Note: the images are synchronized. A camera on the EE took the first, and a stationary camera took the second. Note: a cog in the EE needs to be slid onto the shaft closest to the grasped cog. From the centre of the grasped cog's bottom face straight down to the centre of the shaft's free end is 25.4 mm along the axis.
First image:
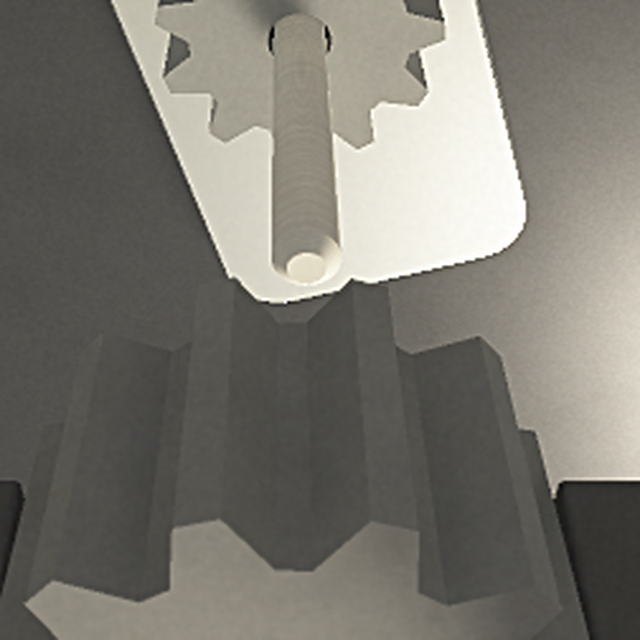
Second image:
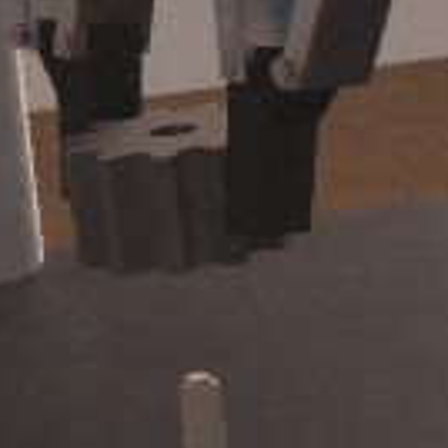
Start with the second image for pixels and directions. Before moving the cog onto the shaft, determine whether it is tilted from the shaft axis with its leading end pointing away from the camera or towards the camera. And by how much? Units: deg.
1° away

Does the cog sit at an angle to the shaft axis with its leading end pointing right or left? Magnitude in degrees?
1° right

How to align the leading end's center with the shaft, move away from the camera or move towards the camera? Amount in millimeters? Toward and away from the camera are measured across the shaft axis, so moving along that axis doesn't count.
1.8 mm away

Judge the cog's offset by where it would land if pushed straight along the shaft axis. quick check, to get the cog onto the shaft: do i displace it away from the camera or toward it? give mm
away from the camera, 1.8 mm

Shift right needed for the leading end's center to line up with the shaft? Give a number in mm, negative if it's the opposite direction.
-1.0

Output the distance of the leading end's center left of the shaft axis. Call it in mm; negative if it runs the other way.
-1.0
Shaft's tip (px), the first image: (306, 268)
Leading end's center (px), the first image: (288, 466)
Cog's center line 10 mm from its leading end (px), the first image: (289, 570)
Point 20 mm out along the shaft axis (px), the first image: (311, 418)
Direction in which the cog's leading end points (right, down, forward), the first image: [0.00, -0.46, 0.89]
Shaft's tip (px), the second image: (197, 376)
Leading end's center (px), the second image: (187, 245)
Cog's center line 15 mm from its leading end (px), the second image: (177, 166)
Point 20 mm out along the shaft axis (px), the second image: (185, 272)
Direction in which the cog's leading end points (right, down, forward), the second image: [0.13, 0.98, 0.16]
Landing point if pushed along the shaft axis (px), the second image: (203, 378)
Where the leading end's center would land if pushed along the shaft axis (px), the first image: (287, 266)
